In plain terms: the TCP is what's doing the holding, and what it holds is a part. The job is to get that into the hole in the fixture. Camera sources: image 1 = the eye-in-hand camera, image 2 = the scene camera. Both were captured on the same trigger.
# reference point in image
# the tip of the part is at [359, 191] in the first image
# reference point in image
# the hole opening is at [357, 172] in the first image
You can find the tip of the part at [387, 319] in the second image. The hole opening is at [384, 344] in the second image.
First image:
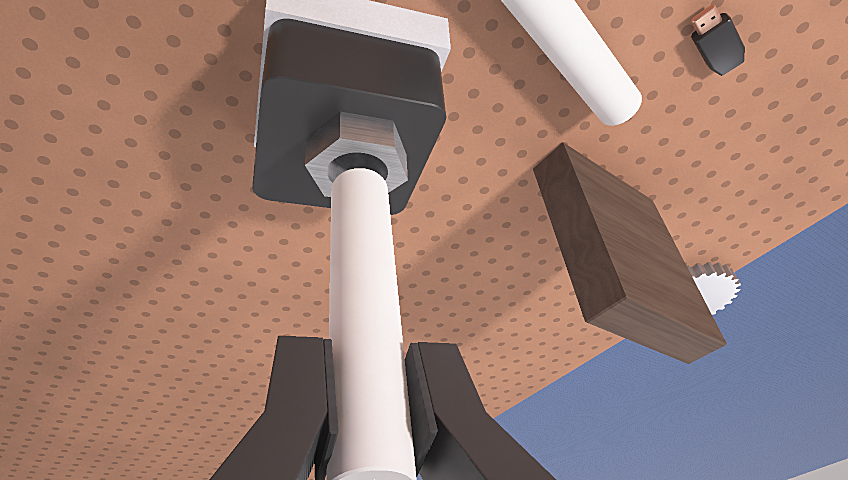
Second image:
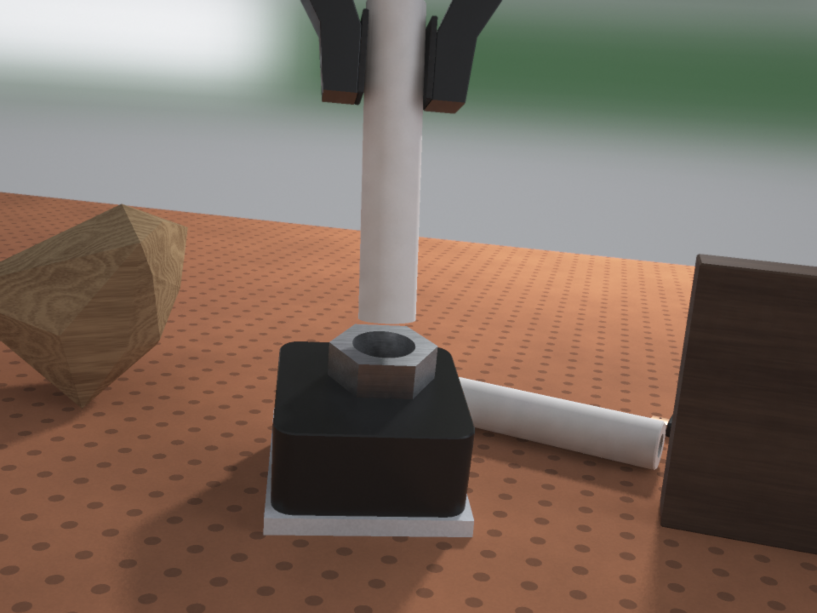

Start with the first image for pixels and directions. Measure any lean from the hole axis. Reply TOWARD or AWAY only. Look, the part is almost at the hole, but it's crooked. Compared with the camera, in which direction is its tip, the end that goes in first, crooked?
AWAY

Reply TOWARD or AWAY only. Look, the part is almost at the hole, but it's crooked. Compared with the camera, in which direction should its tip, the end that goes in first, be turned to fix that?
TOWARD

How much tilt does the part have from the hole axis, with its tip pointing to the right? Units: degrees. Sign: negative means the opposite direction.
-1
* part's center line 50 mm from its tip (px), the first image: [365, 325]
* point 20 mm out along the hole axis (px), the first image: [357, 227]
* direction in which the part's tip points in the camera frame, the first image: [-0.11, -0.69, 0.72]
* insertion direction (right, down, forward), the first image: [-0.06, -0.84, 0.53]
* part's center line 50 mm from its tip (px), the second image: [392, 142]
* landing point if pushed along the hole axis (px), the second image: [385, 342]
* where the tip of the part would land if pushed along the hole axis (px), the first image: [359, 171]

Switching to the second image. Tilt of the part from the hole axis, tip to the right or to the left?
right

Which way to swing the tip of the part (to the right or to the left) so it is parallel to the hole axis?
left
